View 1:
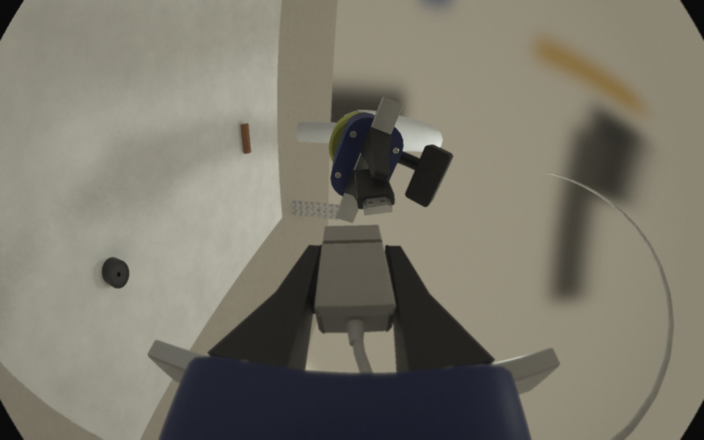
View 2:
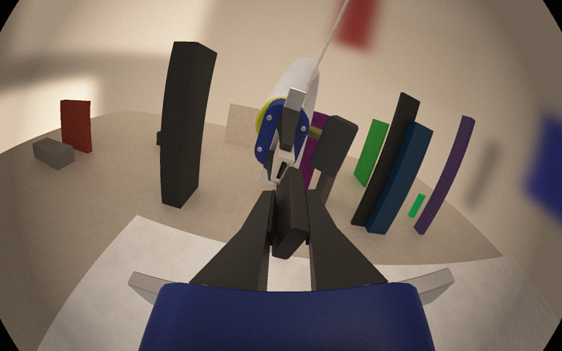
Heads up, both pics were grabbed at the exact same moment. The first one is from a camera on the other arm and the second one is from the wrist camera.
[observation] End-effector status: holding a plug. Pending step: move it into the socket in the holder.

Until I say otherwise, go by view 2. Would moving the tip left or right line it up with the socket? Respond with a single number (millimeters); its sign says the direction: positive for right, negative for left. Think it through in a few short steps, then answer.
Tip at (287, 173), socket at (282, 170)
Gap along the axis ≈ 23.7 mm
Pushed straight in, it lands at (287, 154)
Its miss has a component of 4.6 px right
Scale that way ≈ 1.48 px/mm
Offset = 4.6 / 1.48 = 3.1 mm
Answer: -3.1
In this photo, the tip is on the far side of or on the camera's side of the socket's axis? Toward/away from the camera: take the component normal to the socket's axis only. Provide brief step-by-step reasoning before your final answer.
View 2: tip at (287, 173), socket at (282, 170)
View 1: tip at (378, 210), socket at (352, 237)
Let g be the gap along the axis, d the offset away from view 2's camera, and s the offset to the right in view 2
s ≈ 3.1 mm
In view 2 it looks 1.2 mm out along the axis: 0.51 g + 0.86 d - 0.02 s = 1.2
In view 1 it looks 13.1 mm across the axis (right is positive): -0.95 d + 0.31 s = 13.1
Solving: g = 24.0 mm, d = -12.8 mm
Answer: camera's side
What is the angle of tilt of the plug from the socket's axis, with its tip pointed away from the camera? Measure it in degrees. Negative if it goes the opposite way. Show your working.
Tip at (287, 173)
30 mm back along its center line: (288, 210)
If it were straight, that would be at (287, 209)
The difference has a component of 0.2 px away from the camera
At about 1.71 px/mm, that's 0.2 / 1.71 = 0.1 mm
Its back end leans asin(0.1 / 30) = 0° that way
Answer: 0
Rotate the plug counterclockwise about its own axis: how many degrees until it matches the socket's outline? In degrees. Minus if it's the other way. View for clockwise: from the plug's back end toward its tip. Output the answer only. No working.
7
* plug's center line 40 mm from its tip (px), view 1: (370, 178)
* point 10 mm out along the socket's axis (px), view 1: (351, 224)
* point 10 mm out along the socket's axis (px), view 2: (282, 178)
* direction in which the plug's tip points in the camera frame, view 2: [0.01, -0.54, 0.84]
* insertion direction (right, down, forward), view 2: [0.03, -0.53, 0.84]
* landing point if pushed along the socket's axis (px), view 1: (384, 238)
